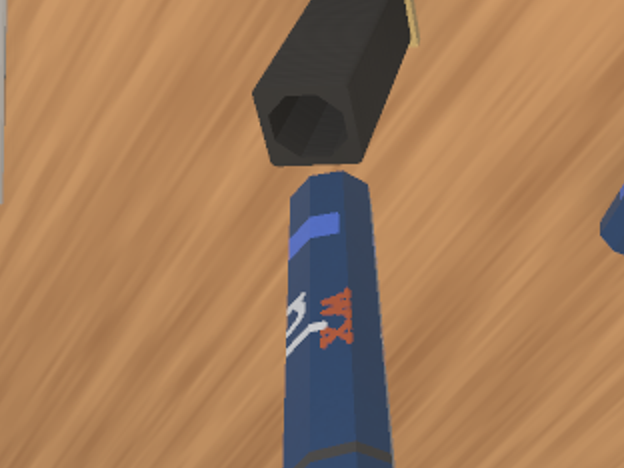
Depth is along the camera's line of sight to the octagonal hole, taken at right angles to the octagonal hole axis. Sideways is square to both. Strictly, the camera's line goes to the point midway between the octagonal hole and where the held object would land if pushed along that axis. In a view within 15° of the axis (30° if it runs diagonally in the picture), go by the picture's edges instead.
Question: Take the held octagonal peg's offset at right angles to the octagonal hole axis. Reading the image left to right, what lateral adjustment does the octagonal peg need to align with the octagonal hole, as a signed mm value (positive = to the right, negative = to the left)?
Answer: -9 mm

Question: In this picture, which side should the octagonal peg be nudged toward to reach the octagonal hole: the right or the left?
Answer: It should be nudged toward the left.

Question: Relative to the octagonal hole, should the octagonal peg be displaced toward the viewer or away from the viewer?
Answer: Toward the viewer

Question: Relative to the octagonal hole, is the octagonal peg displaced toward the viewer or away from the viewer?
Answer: Away from the viewer

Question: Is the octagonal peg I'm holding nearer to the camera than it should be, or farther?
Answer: It's farther than it should be.

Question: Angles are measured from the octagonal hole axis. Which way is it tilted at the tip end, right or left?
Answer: left

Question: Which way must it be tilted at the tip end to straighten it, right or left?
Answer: right

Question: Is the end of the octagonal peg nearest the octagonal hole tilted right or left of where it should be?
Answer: left
